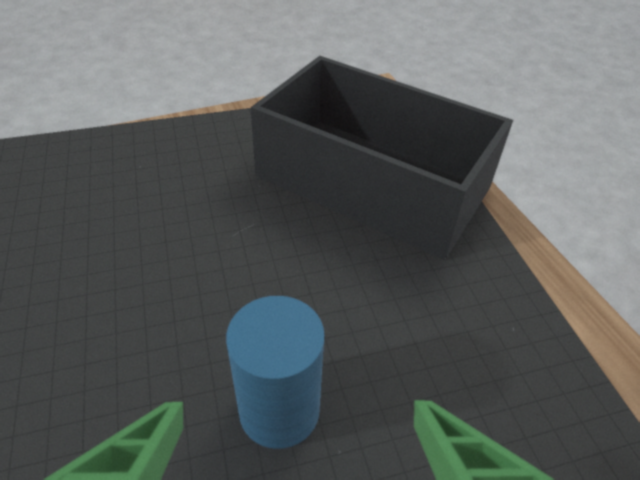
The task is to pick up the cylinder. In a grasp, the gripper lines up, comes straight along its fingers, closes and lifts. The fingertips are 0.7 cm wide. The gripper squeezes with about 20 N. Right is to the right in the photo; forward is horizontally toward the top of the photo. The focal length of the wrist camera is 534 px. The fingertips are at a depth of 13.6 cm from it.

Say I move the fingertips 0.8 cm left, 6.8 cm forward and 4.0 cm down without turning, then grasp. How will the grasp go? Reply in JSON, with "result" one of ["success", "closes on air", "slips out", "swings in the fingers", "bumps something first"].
{"result": "slips out"}

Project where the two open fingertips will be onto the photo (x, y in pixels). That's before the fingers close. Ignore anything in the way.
(207, 297) and (356, 297)

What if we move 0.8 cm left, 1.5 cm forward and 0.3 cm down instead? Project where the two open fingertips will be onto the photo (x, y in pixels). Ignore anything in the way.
(164, 369) and (377, 369)

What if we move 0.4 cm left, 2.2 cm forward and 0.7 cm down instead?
(186, 352) and (387, 352)

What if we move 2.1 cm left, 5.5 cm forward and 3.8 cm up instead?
(119, 159) and (335, 162)

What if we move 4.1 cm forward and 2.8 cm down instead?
(216, 339) and (387, 339)
